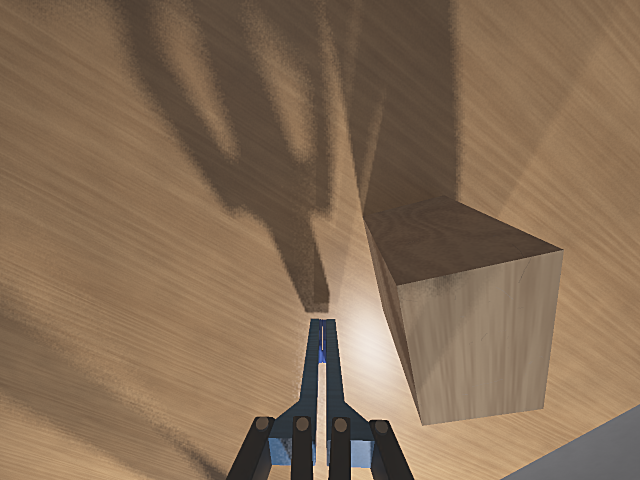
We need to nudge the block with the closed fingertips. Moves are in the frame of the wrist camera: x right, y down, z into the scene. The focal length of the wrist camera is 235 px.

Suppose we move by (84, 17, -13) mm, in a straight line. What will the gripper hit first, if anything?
The block

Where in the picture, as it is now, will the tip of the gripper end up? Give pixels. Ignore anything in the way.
(470, 368)

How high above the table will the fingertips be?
28 mm

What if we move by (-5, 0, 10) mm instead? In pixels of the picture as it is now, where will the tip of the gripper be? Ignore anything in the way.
(315, 324)
